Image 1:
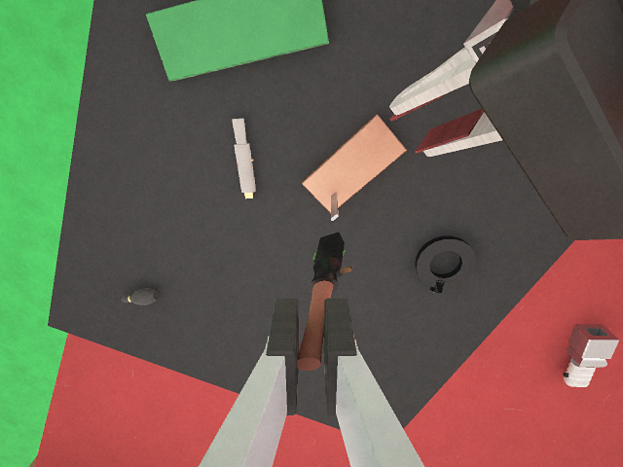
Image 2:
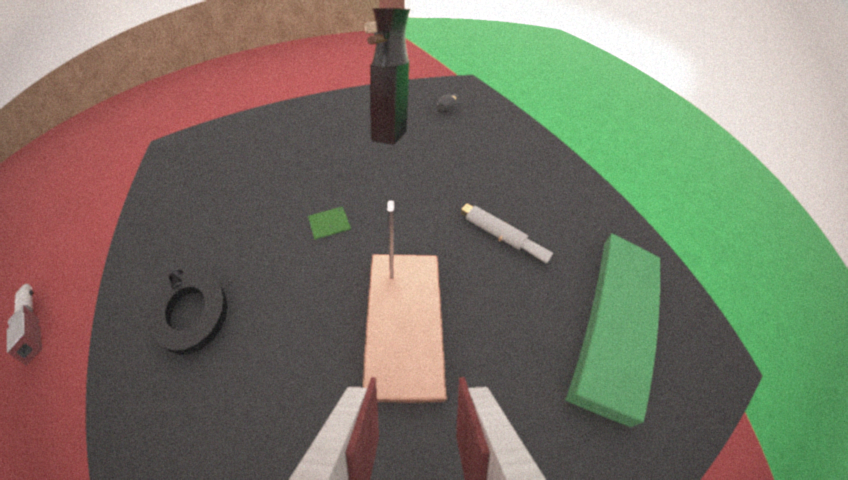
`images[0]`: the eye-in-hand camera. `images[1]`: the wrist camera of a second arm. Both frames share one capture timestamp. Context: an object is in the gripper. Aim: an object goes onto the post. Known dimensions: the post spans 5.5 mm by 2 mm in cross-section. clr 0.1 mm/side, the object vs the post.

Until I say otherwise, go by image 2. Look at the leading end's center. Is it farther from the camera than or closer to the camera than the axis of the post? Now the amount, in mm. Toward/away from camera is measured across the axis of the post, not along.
farther, 2.3 mm
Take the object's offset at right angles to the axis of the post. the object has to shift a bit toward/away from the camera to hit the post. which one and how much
toward, 2.3 mm
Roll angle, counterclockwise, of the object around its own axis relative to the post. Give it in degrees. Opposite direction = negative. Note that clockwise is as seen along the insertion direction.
-18.5
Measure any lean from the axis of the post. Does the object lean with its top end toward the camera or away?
away
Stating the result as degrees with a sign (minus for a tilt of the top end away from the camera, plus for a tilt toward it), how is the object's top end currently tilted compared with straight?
-7.9°
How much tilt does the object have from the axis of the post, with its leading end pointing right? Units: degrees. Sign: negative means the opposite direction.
-0.5
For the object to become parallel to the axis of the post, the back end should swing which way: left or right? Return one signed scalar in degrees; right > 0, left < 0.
-0.5
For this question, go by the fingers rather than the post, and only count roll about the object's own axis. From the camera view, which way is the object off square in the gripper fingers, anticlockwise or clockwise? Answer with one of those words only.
anticlockwise
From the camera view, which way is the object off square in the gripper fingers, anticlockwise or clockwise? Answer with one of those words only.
anticlockwise
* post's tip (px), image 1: (334, 217)
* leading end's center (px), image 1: (332, 240)
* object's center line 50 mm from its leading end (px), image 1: (320, 302)
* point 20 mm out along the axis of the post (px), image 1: (334, 231)
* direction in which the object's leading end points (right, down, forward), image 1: [0.15, -0.51, 0.85]
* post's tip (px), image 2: (390, 205)
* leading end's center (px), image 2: (389, 136)
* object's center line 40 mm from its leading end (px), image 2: (392, 6)
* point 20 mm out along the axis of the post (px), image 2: (390, 160)
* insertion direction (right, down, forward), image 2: [-0.05, 0.67, 0.74]
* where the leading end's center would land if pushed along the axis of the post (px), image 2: (389, 201)
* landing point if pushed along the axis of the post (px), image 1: (332, 220)
